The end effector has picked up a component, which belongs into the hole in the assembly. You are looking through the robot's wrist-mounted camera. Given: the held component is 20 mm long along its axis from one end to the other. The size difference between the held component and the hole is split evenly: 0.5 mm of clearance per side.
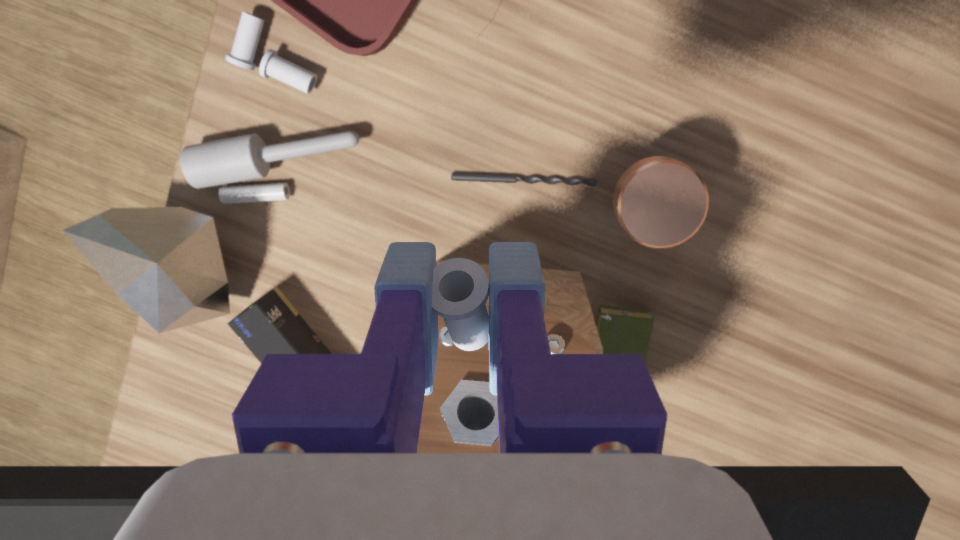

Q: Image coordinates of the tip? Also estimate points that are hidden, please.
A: (470, 331)

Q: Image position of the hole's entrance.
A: (476, 411)

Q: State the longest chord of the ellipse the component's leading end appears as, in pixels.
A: 42

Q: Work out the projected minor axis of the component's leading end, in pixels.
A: 37

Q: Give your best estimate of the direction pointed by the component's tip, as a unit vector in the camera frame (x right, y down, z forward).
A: [0.12, 0.49, 0.86]

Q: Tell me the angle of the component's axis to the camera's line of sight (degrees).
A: 25.2

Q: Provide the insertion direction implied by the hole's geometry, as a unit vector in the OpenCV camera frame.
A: [0.00, 0.50, 0.87]

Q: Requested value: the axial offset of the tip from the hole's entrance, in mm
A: 35.1

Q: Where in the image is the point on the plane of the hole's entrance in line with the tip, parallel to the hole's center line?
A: (472, 388)

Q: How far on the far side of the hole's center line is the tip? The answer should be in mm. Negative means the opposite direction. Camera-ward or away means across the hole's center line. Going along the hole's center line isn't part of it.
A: 6.1

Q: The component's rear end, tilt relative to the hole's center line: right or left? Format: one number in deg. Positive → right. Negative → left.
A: -6.8

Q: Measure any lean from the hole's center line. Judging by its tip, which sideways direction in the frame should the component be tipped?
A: Left

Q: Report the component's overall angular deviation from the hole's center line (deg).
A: 6.8
